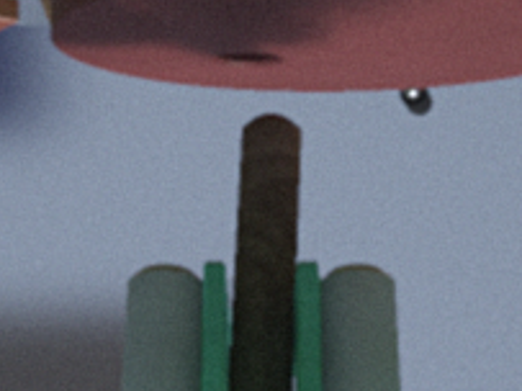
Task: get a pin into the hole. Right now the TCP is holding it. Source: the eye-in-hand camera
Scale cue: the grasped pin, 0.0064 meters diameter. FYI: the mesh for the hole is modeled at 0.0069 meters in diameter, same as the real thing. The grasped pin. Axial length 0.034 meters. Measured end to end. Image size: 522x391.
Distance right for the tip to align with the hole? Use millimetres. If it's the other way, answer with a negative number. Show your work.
Tip at (272, 122), hole at (247, 60)
Gap along the axis ≈ 6.5 mm
Pushed straight in, it lands at (272, 60)
Its miss has a component of 24.6 px right
Scale that way ≈ 9.43 px/mm
Offset = 24.6 / 9.43 = 2.6 mm
So: -2.6
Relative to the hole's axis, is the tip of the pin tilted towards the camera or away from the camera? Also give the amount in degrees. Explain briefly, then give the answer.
If it were straight, the pin would be seen about 83° from end-on
It's seen about 62° from end-on
Its tail end leans 83 - 62 = 21° towards the camera, so its tip points away from the camera
So: 21° away
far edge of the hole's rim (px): (247, 66)
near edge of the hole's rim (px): (247, 53)
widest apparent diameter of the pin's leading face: 40 px
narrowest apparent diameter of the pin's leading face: 19 px
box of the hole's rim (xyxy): [214, 53, 280, 66]
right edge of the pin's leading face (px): (291, 123)
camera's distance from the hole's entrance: 10.6 cm
